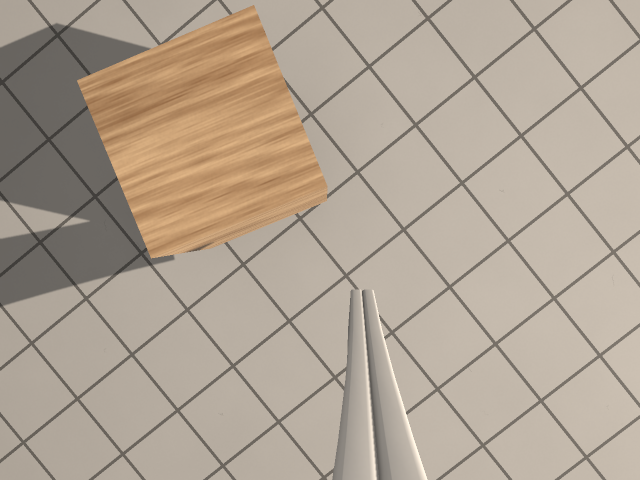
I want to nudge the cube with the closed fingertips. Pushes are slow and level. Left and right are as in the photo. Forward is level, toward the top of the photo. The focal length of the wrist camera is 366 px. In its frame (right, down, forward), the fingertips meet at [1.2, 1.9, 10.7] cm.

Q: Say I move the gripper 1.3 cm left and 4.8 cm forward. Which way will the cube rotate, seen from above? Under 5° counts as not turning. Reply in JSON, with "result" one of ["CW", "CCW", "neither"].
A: {"result": "CCW"}

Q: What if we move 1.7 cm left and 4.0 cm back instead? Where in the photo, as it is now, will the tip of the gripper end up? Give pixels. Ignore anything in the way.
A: [301, 440]

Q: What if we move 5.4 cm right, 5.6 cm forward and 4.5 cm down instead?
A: [482, 147]
